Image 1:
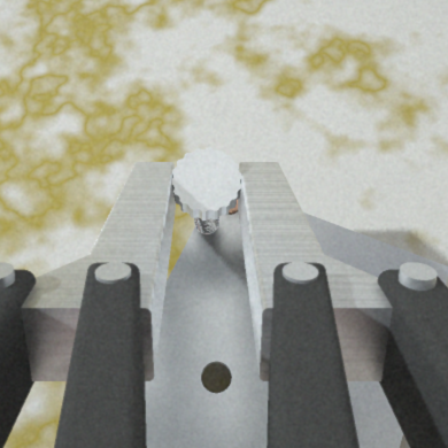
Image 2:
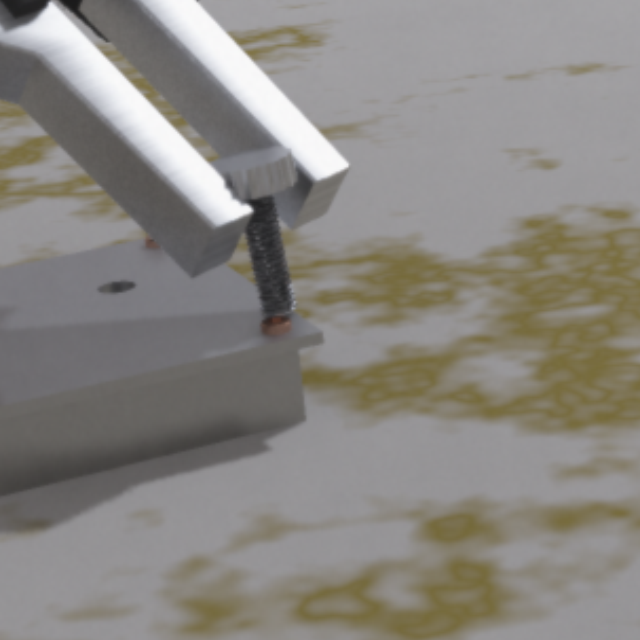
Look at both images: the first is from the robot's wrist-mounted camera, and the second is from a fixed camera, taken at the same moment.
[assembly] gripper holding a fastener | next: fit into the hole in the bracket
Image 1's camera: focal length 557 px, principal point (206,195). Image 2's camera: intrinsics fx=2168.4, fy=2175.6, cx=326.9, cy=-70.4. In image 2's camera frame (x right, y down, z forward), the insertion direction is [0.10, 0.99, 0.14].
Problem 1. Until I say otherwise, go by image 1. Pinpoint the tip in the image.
(206,223)

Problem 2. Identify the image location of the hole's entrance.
(216,377)

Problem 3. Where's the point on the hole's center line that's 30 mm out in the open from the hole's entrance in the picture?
(209,340)

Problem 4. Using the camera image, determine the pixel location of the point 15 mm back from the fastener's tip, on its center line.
(206,198)

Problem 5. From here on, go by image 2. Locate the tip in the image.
(279,311)

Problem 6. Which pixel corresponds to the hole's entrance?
(116,287)

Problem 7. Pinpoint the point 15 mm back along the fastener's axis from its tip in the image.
(259,220)

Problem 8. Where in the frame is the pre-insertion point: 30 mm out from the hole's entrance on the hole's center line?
(96,113)

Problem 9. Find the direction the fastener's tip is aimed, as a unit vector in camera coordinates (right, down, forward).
[0.20, 0.97, 0.12]

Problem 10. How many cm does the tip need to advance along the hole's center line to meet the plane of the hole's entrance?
0.04 cm

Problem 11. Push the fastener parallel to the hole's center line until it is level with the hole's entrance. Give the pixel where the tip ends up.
(279,313)

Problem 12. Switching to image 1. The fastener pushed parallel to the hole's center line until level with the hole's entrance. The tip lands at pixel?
(206,224)

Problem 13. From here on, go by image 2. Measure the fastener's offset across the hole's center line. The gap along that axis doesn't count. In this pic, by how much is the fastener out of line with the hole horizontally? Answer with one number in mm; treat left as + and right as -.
-25.8 mm

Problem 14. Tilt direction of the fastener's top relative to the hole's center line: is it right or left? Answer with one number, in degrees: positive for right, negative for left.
-6

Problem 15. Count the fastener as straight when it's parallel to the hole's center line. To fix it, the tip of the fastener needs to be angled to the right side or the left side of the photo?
It needs to be angled to the left side.

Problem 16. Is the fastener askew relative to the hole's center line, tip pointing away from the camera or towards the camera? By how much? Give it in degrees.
2° towards

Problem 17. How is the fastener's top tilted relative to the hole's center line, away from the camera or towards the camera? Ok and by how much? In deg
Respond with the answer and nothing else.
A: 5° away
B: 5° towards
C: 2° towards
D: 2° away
D

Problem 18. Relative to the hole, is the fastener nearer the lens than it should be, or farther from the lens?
Nearer

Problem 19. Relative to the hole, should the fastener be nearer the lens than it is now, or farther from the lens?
Farther

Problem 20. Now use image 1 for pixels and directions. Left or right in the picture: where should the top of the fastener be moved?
Left
